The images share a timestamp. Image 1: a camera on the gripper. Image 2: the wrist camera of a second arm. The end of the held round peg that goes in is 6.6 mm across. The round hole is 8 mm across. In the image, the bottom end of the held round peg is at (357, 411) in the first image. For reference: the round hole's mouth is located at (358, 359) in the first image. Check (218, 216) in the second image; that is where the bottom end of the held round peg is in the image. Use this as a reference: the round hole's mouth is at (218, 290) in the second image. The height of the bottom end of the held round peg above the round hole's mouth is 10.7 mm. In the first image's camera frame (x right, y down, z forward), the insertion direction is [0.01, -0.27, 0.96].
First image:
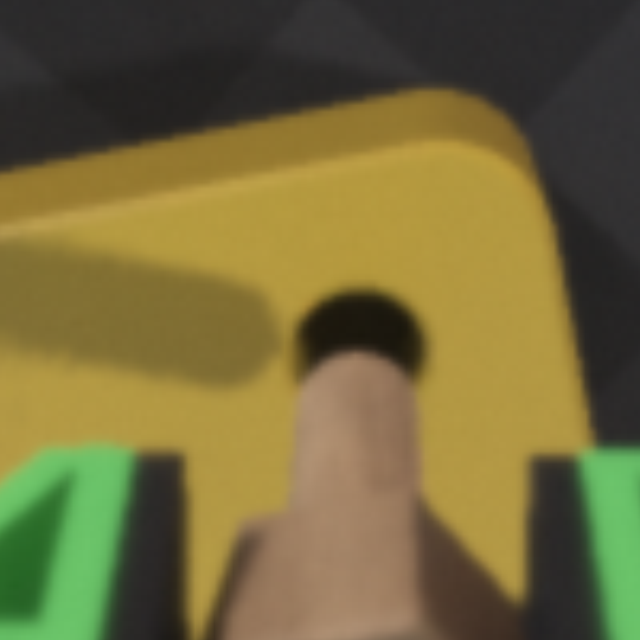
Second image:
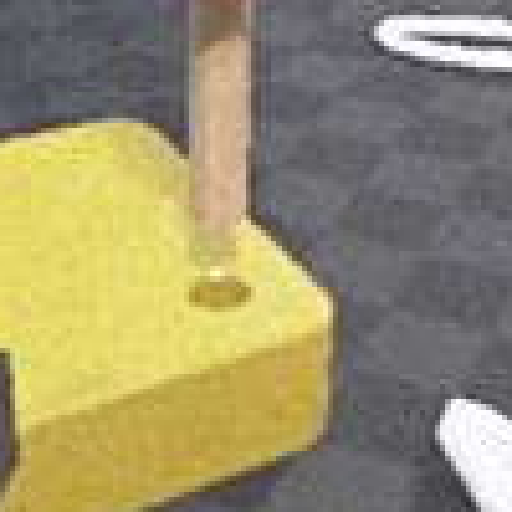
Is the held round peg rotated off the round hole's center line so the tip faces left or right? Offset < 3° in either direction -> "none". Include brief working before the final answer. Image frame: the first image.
Tip at (357, 411)
30 mm back along its center line: (356, 606)
If it were straight, that would be at (353, 610)
The difference has a component of 2.7 px right
At about 23.14 px/mm, that's 2.7 / 23.14 = 0.1 mm
Its tail end leans asin(0.1 / 30) = 0° that way
Answer: none
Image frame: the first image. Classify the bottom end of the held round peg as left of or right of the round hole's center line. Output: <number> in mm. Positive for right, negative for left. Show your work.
Tip at (357, 411), round hole at (358, 359)
Gap along the axis ≈ 10.7 mm
Pushed straight in, it lands at (358, 359)
Its miss has a component of 0.2 px left
Scale that way ≈ 17.17 px/mm
Offset = 0.2 / 17.17 = 0.0 mm
Answer: 0.0
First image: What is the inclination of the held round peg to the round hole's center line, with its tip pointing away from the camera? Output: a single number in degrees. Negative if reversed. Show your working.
Tip at (357, 411)
30 mm back along its center line: (356, 606)
If it were straight, that would be at (353, 610)
The difference has a component of 4.0 px towards the camera
At about 21.71 px/mm, that's 4.0 / 21.71 = 0.2 mm
Its tail end leans asin(0.2 / 30) = 0° that way
Answer: 0
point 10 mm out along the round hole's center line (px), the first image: (357, 408)
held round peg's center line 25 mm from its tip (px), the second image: (219, 23)
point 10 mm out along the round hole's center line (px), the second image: (218, 221)
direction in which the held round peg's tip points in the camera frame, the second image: [-0.06, 0.86, 0.51]
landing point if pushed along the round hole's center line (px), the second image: (218, 290)
